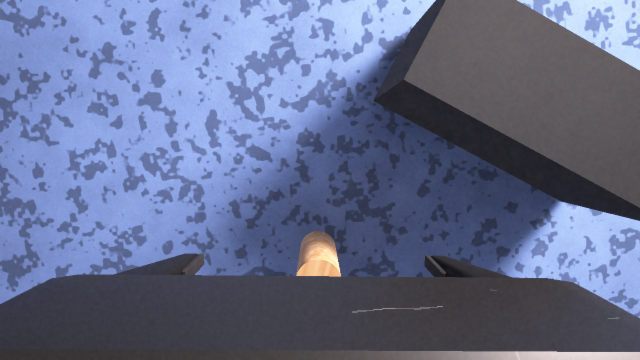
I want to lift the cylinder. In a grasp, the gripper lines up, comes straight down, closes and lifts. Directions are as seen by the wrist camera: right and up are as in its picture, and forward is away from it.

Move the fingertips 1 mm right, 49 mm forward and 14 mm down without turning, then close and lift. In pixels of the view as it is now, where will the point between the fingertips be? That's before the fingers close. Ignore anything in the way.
(318, 265)

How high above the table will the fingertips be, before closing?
28 mm

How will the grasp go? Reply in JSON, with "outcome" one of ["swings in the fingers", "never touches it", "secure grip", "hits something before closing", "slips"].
{"outcome": "secure grip"}

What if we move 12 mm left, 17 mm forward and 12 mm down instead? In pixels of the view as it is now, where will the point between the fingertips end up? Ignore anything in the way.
(290, 275)

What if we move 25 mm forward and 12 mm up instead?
(315, 224)

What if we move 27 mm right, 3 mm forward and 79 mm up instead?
(378, 76)

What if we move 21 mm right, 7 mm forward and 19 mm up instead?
(362, 212)

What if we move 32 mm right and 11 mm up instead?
(390, 234)

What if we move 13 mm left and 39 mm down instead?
(283, 349)

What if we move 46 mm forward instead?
(316, 240)
